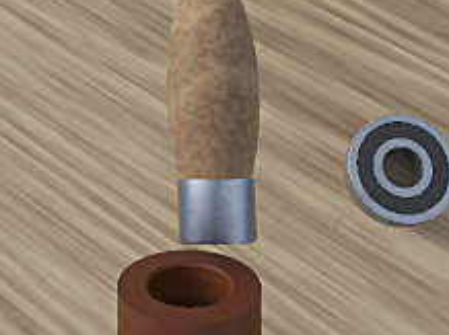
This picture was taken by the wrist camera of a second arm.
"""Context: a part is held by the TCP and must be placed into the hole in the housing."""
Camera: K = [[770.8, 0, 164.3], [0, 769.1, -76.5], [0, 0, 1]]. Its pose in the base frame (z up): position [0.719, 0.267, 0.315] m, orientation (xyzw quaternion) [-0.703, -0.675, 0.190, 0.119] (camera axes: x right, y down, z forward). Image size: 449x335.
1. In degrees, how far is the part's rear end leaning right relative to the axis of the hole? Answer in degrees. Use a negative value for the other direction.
-2

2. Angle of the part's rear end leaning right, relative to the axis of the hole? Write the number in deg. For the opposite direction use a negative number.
-2

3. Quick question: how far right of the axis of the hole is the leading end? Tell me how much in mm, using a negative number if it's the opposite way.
4.1

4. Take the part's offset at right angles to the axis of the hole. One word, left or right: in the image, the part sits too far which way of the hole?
right

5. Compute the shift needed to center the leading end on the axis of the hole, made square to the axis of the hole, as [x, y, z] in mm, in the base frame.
[1.6, -3.9, 3.6]

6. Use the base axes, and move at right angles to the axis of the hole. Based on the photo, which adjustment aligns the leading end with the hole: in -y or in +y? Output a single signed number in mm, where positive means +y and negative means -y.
-3.9

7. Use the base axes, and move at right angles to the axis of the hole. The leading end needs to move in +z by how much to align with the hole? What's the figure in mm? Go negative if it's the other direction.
3.6

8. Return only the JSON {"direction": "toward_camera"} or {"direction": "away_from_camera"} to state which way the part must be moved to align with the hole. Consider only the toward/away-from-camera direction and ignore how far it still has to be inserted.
{"direction": "toward_camera"}

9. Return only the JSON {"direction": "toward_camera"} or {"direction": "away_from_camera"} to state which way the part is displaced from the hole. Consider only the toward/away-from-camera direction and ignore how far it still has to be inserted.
{"direction": "away_from_camera"}

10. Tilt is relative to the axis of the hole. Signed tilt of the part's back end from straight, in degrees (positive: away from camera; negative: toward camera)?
+21°

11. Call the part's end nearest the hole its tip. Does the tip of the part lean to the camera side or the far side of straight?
It leans to the camera side, by 21°.

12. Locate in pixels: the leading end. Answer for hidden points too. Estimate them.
(217,242)

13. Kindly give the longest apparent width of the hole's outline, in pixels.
83 px

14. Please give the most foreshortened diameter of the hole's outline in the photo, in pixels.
43 px

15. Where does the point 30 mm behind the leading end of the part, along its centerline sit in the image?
(211,36)

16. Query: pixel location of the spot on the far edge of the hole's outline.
(189,263)

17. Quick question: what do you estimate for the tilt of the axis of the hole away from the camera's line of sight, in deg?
62 degrees

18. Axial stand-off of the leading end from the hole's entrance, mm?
4.2 mm

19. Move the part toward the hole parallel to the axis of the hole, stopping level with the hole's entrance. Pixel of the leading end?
(217,270)
